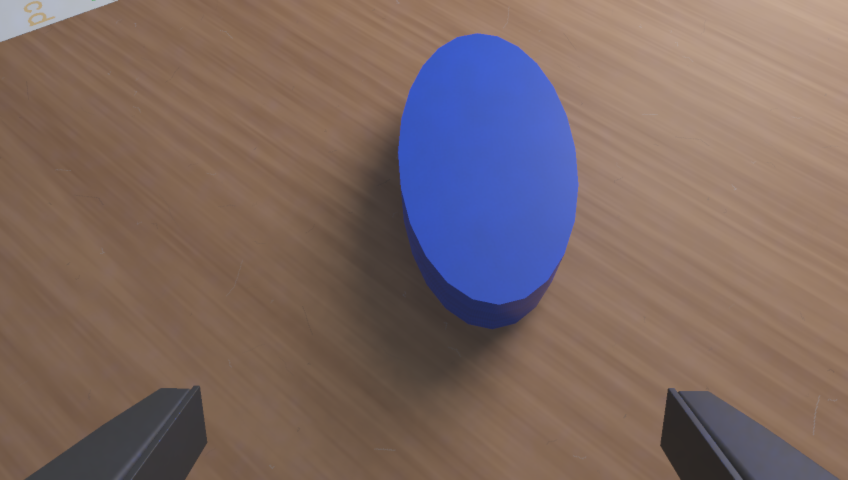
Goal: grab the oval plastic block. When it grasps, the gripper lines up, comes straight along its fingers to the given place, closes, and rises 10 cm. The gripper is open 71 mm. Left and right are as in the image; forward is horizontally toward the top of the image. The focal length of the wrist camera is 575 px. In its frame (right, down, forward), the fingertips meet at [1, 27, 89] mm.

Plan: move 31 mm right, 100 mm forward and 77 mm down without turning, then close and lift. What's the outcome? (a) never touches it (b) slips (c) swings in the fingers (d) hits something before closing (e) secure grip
d

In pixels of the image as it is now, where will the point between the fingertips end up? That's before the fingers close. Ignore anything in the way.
[518, 170]

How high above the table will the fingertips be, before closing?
12 mm
